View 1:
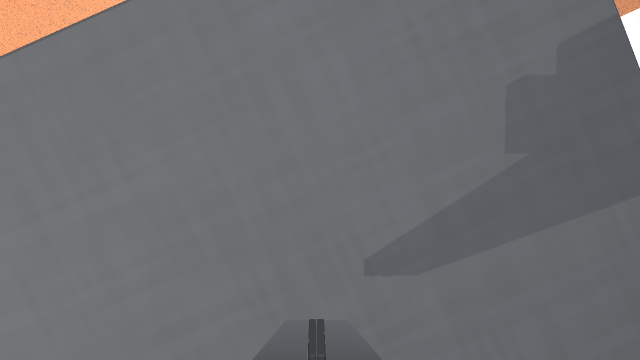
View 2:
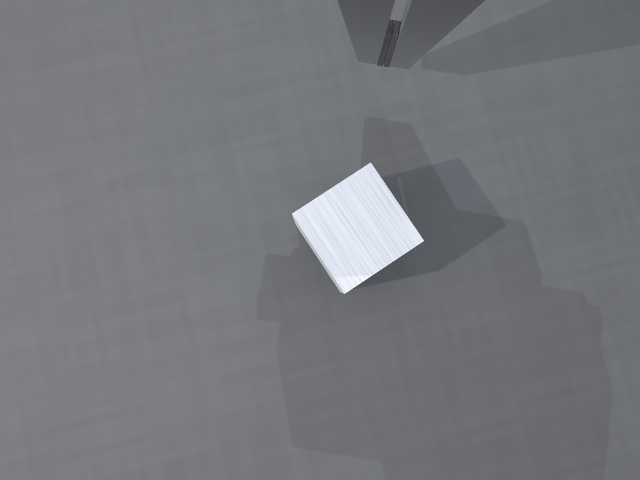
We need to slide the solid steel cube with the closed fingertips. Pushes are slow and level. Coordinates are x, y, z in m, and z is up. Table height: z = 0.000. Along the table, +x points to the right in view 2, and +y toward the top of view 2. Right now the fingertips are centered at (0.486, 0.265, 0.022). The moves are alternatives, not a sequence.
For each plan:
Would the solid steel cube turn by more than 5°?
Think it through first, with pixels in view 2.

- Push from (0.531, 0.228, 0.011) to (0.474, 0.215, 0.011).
Center of mass: (354, 232)
Path: (496, 164) to (349, 196)
Looking along the push, its line passes 0.015 m right of the center of mass.
Pushing on the right turns it counterclockwise.
Answer: Yes.

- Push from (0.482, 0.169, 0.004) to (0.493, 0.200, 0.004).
Center of mass: (354, 232)
Path: (369, 313) to (397, 236)
Looking along the push, its line passes 0.017 m right of the center of mass.
Pushing on the right turns it counterclockwise.
Answer: Yes.

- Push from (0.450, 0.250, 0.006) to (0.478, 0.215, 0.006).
Center of mass: (354, 232)
Path: (291, 112) to (358, 197)
Looking along the push, its line passes 0.011 m left of the center of mass.
Pushing on the left turns it clockwise.
Answer: Yes.

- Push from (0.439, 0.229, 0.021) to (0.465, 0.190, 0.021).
Center of mass: (354, 232)
Path: (258, 153) to (327, 257)
Looking along the push, its line passes 0.014 m right of the center of mass.
Pushing on the right turns it counterclockwise.
Answer: Yes.

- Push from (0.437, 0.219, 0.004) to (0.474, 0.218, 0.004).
Center of mass: (354, 232)
Path: (257, 187) to (350, 191)
Looking along the push, its line passes 0.018 m left of the center of mass.
Pushing on the left turns it clockwise.
Answer: Yes.
